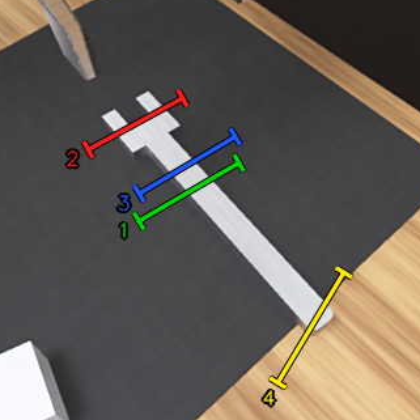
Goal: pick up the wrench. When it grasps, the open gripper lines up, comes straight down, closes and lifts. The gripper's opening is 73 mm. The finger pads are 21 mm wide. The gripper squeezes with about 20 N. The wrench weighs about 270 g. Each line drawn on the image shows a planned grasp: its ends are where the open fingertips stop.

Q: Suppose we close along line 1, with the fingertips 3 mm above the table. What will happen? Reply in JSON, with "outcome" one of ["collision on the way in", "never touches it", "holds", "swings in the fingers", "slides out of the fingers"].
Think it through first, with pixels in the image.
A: Open fingertips: (138, 221) and (238, 162)
Way in: clear.
The fingers overlap it by 7 mm from their tips.
Width at the pads: 16 mm
Once gripped, the pads press on it head-on.
Weight: about 270 g
Center of mass: (204, 195), 9 mm horizontally from the middle of where it's gripped
The pads can hold that.
Answer: {"outcome": "holds"}
